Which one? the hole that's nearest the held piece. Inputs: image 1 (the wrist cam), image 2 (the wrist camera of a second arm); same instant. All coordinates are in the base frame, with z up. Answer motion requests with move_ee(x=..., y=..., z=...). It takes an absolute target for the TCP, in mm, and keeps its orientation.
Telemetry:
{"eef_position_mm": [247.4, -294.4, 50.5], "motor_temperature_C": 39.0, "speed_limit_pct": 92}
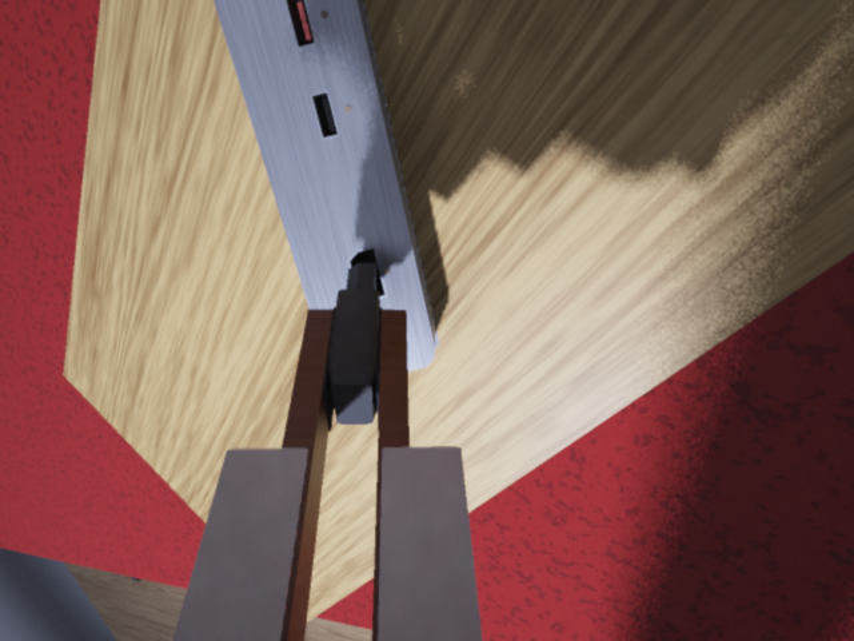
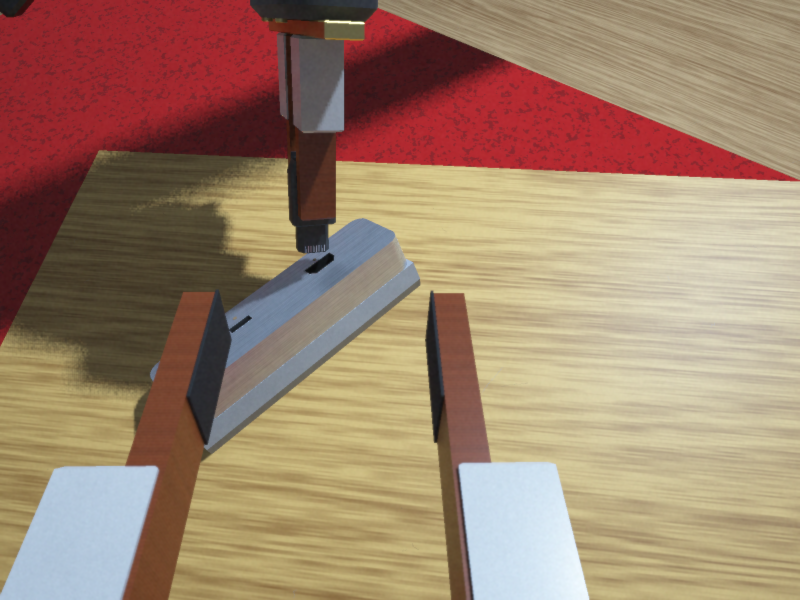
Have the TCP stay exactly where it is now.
move_ee(x=247.4, y=-294.4, z=50.5)
